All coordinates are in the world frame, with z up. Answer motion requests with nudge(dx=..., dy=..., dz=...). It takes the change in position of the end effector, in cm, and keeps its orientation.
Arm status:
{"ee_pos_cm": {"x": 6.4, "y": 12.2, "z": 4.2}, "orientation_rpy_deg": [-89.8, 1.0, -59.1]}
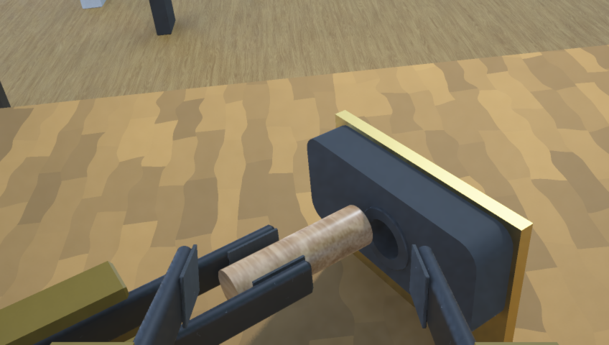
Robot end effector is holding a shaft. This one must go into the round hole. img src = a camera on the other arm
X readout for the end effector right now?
6.4

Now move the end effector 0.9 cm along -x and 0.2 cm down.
nudge(dx=-0.9, dy=0.0, dz=-0.2)
